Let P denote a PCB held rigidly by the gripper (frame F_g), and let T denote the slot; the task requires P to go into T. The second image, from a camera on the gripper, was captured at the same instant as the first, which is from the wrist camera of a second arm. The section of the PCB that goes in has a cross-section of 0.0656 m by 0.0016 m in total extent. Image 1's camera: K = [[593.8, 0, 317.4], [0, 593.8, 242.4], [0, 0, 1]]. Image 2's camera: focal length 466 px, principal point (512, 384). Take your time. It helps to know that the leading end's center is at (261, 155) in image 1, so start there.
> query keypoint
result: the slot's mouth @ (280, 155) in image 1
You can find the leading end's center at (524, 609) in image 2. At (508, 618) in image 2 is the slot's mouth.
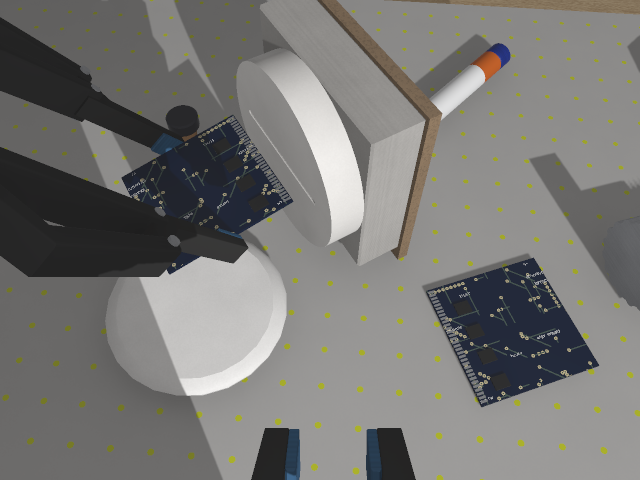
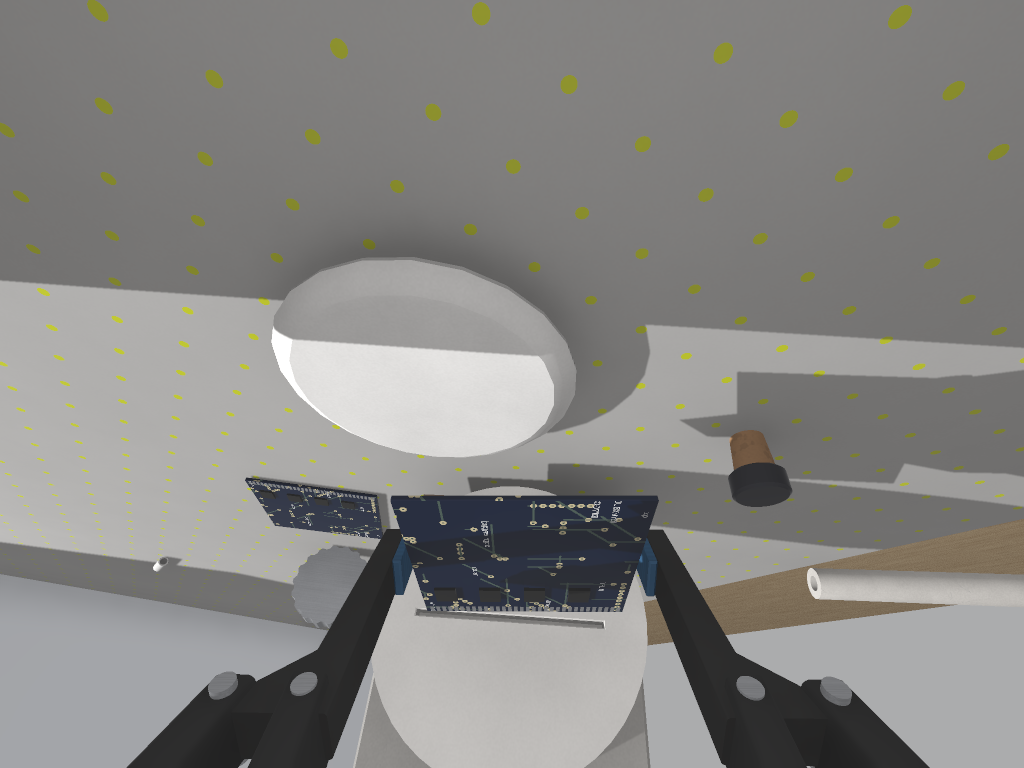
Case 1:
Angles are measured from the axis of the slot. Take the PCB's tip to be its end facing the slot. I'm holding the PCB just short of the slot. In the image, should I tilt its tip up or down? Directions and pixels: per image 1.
Down

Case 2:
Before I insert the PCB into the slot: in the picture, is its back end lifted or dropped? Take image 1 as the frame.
Dropped

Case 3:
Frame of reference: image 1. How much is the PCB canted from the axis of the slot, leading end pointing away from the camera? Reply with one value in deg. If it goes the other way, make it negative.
-8

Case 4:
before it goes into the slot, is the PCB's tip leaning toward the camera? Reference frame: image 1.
yes

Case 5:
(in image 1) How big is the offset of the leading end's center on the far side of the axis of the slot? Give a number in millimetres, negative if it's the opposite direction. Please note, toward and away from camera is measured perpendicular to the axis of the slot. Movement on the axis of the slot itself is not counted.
+4.6

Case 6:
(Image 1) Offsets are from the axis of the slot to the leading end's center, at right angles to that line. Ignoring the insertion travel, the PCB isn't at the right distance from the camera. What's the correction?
Bring it closer to the camera.

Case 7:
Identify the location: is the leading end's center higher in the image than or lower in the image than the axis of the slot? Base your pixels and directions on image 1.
higher

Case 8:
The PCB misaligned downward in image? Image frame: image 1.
No

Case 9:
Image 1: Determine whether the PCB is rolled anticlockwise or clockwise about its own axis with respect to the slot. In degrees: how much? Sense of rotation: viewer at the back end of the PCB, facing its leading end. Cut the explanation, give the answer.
anticlockwise, 4°

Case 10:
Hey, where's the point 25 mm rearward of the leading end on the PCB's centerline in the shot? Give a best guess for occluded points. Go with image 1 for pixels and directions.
(217, 181)

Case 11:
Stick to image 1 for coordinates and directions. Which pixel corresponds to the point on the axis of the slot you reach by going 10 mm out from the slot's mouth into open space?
(262, 163)

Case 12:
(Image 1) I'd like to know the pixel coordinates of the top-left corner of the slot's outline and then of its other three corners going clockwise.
(250, 111), (313, 200), (313, 203), (250, 114)

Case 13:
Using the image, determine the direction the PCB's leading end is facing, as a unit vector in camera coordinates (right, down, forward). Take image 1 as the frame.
[0.85, -0.51, 0.11]

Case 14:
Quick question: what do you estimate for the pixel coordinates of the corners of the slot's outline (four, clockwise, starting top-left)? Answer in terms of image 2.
(418, 608), (601, 621), (601, 627), (417, 615)

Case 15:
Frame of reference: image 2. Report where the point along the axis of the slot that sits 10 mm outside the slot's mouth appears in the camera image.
(507, 611)

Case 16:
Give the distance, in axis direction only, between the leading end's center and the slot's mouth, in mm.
7.5 mm

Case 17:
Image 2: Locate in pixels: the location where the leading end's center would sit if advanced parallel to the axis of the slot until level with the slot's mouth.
(524, 614)

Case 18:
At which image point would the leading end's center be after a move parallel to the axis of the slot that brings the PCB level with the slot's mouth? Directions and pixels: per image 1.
(275, 149)

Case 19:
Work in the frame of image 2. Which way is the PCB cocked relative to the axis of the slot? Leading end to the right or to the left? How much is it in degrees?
left, 1°
